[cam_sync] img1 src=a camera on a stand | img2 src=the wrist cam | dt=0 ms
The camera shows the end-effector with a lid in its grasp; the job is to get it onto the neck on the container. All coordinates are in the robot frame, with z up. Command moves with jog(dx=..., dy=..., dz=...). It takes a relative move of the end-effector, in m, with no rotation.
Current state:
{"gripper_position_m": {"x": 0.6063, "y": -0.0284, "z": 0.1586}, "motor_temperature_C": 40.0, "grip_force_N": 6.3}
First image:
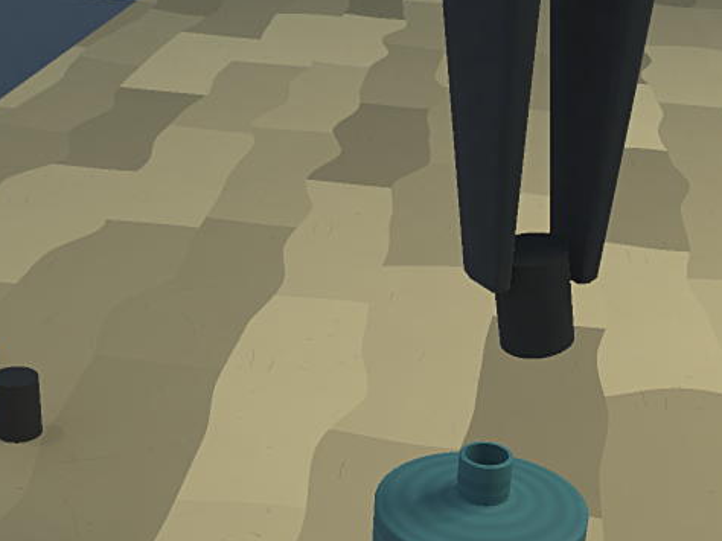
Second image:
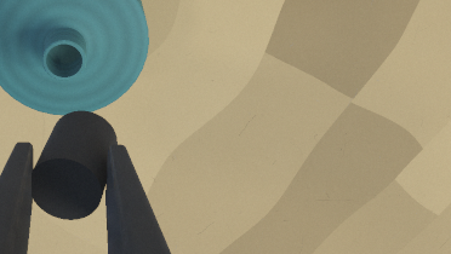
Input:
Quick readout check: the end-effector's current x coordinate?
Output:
0.6063
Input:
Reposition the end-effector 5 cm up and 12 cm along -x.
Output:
jog(dx=-0.1200, dy=0.0000, dz=0.0500)
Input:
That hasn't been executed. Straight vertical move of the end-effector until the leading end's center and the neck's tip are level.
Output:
jog(dx=0.0000, dy=0.0000, dz=-0.0346)
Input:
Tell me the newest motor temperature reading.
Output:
40.0 C
